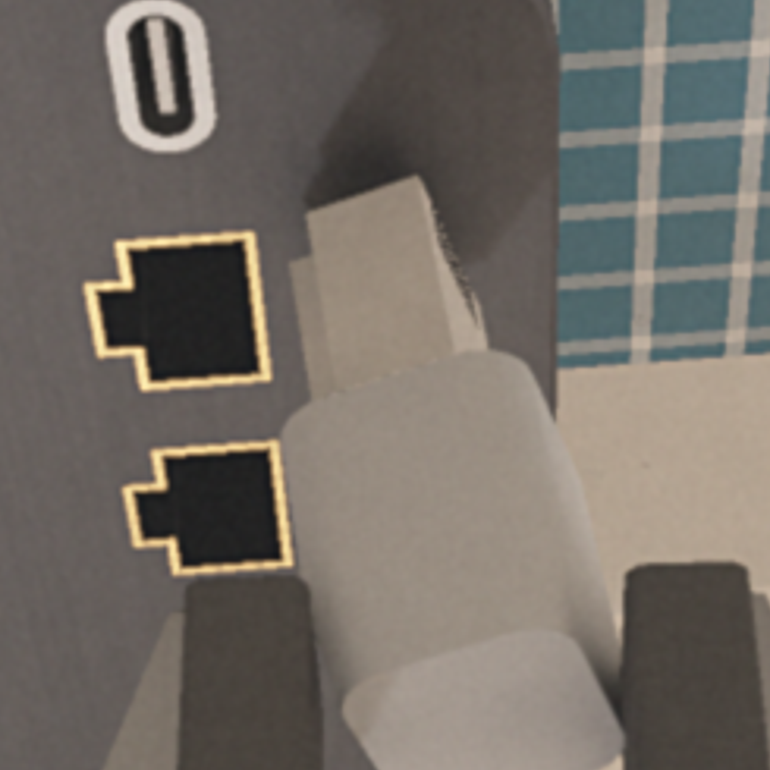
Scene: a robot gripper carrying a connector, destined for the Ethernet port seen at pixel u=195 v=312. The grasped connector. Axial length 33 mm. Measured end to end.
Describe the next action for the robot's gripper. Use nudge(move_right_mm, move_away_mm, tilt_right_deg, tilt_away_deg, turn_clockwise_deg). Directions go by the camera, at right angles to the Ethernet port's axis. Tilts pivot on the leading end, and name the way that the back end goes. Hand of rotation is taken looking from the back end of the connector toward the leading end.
nudge(-11.7, 6.1, -4, 0, 16)
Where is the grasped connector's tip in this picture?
(393, 257)
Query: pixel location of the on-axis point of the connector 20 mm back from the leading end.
(447, 530)
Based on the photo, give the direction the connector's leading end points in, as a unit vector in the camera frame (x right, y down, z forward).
[-0.15, -0.78, 0.61]
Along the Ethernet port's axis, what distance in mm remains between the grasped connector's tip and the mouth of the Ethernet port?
2.2 mm
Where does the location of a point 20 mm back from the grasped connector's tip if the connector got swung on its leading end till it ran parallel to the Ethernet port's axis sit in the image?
(418, 533)
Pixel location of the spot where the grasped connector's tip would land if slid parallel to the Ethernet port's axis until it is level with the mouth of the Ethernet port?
(391, 230)
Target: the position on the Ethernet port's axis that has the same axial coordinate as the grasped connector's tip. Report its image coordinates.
(196, 339)
